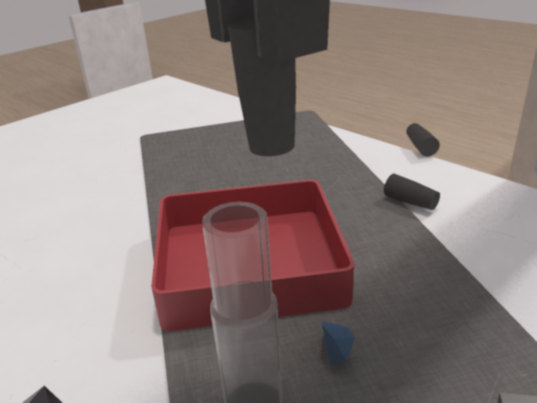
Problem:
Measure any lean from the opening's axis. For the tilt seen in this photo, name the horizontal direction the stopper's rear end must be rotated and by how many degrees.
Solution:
Right, 2°

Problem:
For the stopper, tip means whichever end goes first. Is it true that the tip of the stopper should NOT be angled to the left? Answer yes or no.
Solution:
no

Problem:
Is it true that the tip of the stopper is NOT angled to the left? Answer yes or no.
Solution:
yes

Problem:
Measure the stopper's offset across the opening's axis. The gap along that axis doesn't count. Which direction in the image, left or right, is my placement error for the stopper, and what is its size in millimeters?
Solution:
Right, 16.8 mm

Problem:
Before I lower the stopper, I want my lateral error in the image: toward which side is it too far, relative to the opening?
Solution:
The right.

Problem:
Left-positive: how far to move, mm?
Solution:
16.8 mm

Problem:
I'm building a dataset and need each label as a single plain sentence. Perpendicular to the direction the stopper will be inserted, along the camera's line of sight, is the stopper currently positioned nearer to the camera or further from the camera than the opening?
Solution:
It is positioned nearer to the camera.

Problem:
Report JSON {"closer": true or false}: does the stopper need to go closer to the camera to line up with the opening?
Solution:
{"closer": false}
